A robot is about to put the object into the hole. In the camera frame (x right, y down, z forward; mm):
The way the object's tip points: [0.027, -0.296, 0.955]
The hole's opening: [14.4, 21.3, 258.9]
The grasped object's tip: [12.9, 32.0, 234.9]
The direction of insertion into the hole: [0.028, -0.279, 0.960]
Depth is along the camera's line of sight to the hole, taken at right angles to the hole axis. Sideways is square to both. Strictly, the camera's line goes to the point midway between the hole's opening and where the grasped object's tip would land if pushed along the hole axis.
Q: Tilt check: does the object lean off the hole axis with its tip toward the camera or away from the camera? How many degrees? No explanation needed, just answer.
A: Toward, 1°

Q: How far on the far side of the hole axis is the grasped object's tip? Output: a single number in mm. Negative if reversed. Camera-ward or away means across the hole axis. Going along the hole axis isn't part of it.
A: 3.5

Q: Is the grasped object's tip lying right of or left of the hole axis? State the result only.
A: Left
